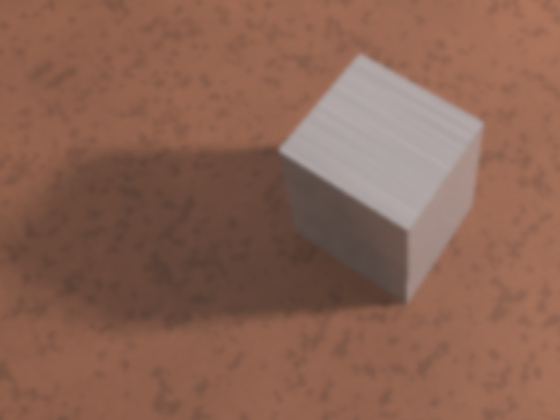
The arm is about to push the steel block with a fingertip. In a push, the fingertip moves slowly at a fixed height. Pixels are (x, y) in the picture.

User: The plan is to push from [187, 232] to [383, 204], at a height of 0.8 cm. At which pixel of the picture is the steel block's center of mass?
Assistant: [383, 181]

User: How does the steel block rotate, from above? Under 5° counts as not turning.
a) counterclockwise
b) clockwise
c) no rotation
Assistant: c
